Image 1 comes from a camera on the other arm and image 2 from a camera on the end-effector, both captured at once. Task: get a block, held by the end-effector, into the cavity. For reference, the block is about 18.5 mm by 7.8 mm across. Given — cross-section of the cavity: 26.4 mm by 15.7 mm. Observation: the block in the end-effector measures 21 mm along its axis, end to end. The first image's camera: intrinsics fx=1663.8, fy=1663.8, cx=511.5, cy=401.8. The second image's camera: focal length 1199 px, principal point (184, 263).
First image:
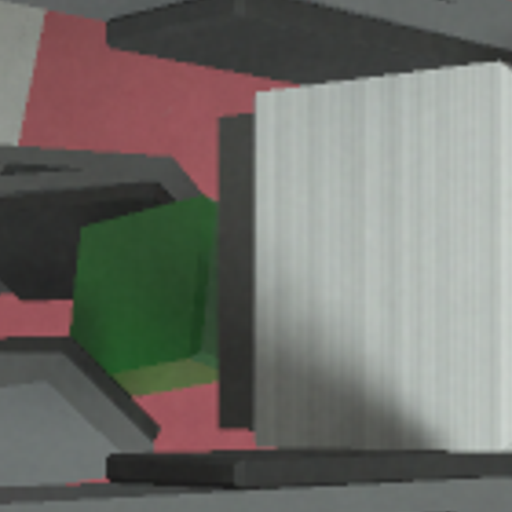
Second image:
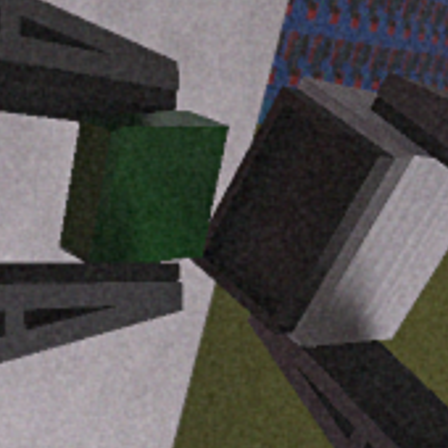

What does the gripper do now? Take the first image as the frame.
Tilt the block's back end 7.3° up in the image, pivoting on its leading end. Roll it 14.5° clockwise, as seen from its back end. Move the block 6 mm closer to the camera. Then push it straight in.
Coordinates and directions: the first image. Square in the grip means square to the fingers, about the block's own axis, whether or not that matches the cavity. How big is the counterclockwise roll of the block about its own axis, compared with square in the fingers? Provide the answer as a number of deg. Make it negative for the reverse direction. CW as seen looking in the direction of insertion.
-21.7
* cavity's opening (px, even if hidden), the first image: (283, 279)
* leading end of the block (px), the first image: (228, 285)
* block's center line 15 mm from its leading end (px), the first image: (130, 307)
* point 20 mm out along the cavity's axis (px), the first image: (138, 287)
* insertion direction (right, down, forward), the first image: [0.85, 0.00, -0.53]
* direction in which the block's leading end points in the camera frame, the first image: [0.83, -0.13, -0.55]
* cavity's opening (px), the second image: (278, 210)
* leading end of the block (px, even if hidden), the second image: (200, 183)
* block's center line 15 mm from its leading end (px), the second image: (119, 188)
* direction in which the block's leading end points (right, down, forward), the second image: [0.70, -0.09, 0.71]
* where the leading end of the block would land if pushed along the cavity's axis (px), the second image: (252, 187)
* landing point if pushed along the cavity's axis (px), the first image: (318, 280)
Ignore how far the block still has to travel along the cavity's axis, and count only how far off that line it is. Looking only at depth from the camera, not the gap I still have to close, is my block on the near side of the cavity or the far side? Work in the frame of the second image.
It's on the far side.
